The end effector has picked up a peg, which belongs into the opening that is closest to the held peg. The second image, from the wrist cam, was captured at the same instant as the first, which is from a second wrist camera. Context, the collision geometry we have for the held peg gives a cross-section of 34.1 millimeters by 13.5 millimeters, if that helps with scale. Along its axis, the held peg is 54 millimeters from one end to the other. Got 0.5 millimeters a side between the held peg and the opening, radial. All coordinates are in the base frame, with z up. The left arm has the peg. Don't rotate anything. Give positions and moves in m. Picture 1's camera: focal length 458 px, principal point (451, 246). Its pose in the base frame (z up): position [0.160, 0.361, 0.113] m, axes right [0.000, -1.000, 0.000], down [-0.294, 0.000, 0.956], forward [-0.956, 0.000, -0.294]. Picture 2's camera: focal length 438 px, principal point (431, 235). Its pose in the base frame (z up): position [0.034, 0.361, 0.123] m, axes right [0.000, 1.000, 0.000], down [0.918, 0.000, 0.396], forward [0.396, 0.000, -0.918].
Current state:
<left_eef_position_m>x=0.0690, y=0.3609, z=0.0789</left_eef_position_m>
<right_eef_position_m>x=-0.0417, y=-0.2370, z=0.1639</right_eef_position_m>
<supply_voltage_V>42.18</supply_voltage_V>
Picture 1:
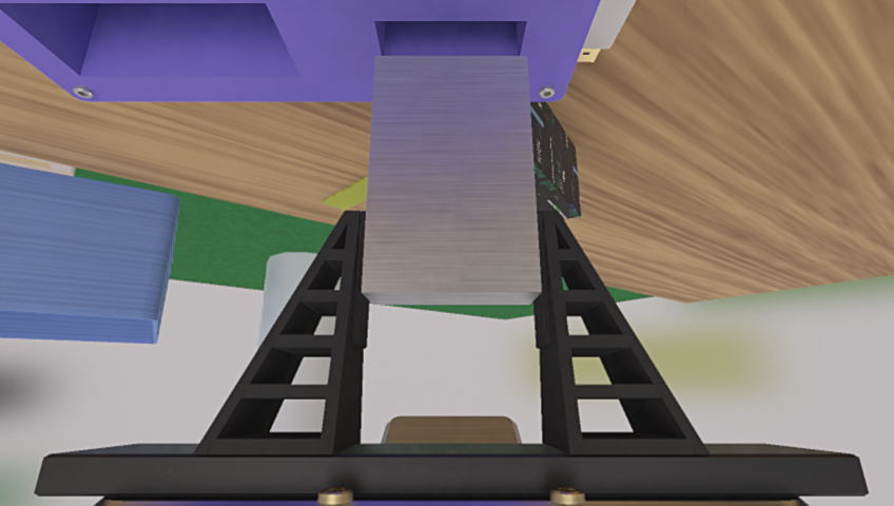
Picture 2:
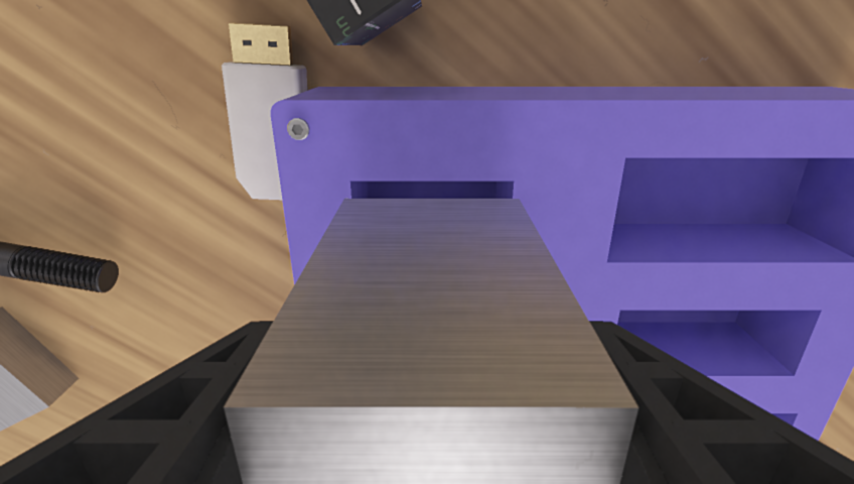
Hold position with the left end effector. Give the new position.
x=0.0690, y=0.3609, z=0.0789

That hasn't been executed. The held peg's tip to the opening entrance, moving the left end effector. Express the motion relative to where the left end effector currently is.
x=-0.0003, y=0.0001, z=-0.0094

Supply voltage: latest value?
42.18 V
